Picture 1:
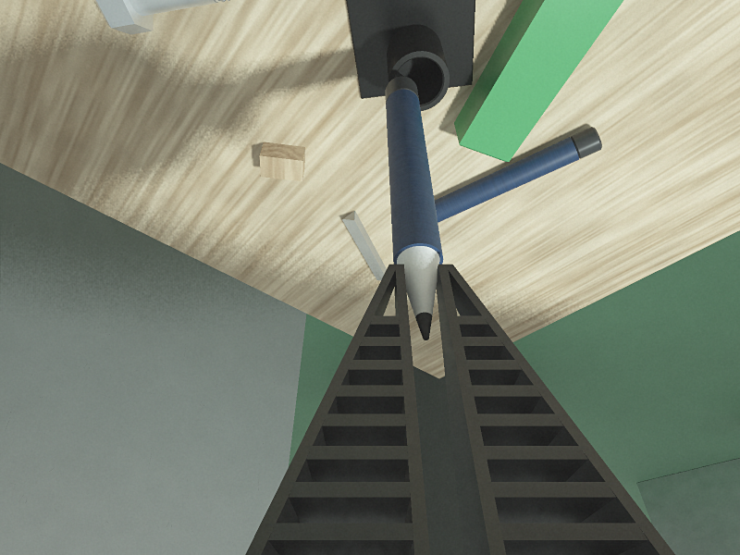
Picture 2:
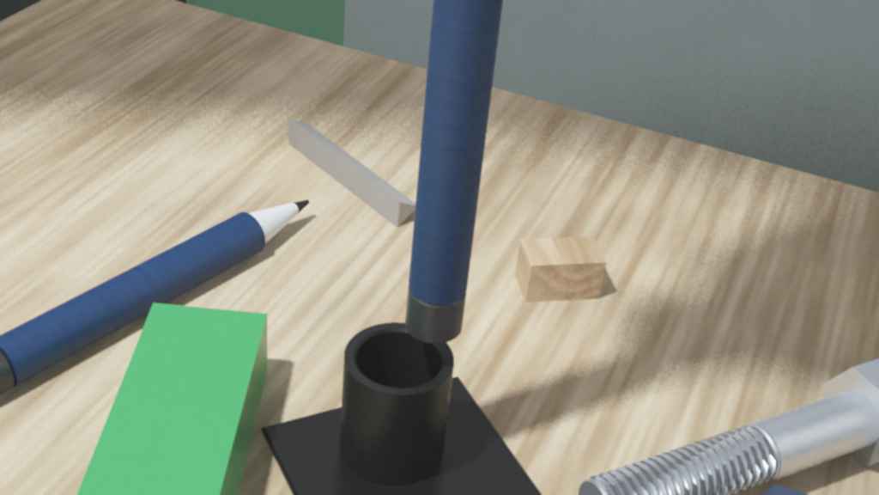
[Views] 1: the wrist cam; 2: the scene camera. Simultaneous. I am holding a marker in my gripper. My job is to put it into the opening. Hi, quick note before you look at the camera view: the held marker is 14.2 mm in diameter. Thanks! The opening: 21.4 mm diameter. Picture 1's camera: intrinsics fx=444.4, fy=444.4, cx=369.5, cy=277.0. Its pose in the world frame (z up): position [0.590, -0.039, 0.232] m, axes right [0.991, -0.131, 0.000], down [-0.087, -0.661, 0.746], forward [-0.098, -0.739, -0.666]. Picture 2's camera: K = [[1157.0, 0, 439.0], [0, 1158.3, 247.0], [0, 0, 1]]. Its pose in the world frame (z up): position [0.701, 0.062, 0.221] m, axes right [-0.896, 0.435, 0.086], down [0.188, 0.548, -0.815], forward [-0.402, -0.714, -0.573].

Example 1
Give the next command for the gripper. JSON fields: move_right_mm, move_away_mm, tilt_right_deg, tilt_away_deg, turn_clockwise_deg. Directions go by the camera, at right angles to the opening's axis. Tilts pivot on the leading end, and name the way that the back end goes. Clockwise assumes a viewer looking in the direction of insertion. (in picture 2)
{"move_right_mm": -7.7, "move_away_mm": -3.3, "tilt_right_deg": 0, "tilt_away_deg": 0, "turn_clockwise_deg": 0}
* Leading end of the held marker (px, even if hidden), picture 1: [401, 91]
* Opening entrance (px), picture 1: [418, 82]
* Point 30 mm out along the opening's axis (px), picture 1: [424, 116]
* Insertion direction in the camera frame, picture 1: [0.00, -0.75, 0.67]
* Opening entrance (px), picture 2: [399, 357]
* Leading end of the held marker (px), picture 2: [433, 328]
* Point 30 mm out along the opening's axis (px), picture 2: [407, 259]
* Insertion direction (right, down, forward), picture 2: [-0.09, 0.81, 0.57]
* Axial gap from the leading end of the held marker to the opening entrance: 0.0076 m
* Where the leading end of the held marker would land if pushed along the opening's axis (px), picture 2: [430, 351]
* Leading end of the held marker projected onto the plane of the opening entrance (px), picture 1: [400, 83]
